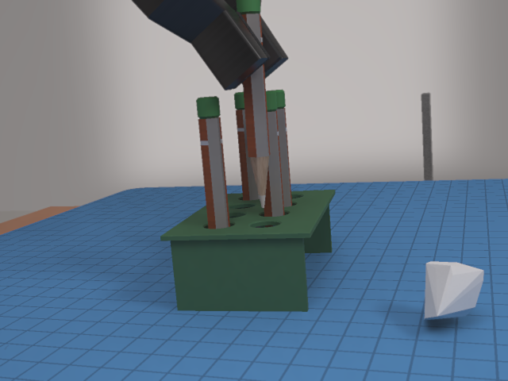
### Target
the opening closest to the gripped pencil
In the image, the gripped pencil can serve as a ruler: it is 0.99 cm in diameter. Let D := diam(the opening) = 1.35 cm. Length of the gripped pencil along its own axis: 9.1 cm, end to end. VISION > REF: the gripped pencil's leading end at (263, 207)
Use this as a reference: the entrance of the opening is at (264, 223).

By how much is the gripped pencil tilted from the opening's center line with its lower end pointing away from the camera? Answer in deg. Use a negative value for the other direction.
0.0
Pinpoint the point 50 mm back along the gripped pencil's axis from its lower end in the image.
(254, 92)
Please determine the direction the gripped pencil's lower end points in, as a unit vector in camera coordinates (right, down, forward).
[0.07, 0.98, 0.17]
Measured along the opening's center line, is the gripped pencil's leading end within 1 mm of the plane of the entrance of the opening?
No
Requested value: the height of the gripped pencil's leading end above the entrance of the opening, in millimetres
7 mm
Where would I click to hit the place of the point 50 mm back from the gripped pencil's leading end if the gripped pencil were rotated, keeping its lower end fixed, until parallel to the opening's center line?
(253, 92)
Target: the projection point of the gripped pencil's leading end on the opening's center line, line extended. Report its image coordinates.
(263, 208)
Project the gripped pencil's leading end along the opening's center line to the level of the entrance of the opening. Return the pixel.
(264, 223)
